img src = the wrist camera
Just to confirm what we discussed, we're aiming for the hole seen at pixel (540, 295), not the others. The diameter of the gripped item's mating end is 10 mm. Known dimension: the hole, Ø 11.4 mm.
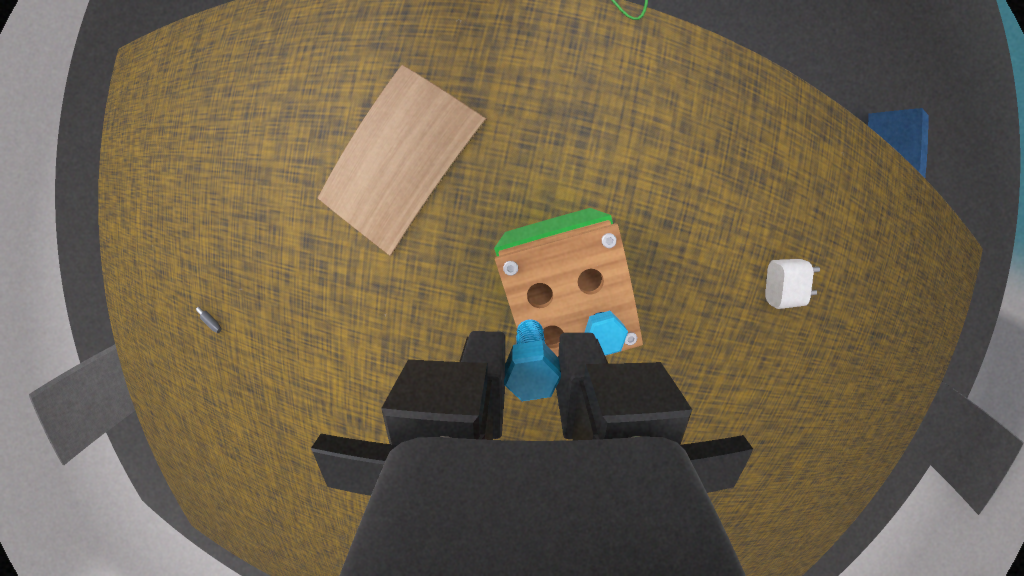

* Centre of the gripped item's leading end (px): [529, 330]
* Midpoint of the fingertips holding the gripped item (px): [531, 362]
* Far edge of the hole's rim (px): [539, 308]
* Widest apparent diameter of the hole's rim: 26 px
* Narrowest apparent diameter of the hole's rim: 25 px
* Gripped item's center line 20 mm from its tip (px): [531, 359]
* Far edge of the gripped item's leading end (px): [529, 342]
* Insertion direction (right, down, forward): [0.06, -0.27, 0.96]
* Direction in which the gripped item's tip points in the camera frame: [0.02, -0.36, 0.93]
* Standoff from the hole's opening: 24.5 mm
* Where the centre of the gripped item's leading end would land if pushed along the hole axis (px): [530, 309]
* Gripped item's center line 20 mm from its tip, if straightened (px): [528, 355]
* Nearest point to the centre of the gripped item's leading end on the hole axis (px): [540, 315]

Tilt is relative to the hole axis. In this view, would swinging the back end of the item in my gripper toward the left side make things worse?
No

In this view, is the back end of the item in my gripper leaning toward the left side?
No

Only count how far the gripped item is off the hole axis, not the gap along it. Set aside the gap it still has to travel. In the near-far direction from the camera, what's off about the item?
It's too far from the camera.

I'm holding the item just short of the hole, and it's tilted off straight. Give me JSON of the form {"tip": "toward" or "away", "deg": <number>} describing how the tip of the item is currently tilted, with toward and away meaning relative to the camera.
{"tip": "toward", "deg": 5}

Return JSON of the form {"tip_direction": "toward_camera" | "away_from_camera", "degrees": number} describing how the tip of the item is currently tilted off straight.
{"tip_direction": "toward_camera", "degrees": 5}
